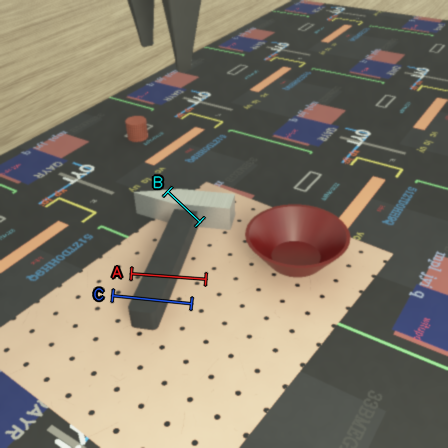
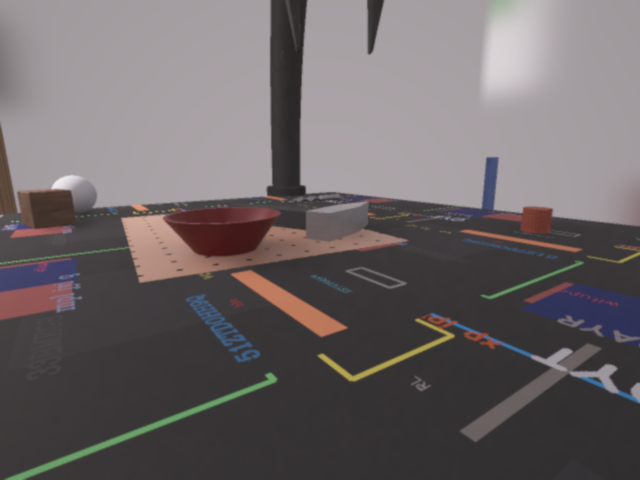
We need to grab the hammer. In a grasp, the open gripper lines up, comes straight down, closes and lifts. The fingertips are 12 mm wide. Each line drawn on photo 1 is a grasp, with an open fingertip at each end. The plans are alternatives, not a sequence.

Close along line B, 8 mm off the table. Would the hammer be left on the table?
Yes.

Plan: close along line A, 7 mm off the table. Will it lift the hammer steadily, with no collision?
No.

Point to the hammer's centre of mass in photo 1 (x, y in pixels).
(190, 212)
